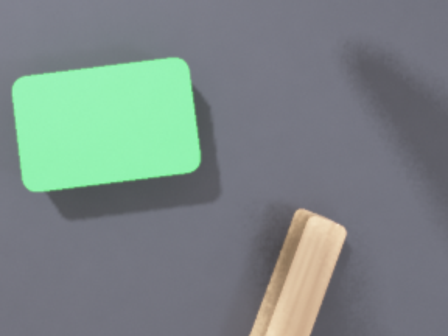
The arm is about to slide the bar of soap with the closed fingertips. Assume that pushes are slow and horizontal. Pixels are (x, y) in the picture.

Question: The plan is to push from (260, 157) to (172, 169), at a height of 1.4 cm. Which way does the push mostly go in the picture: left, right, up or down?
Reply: left

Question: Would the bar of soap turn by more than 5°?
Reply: Yes
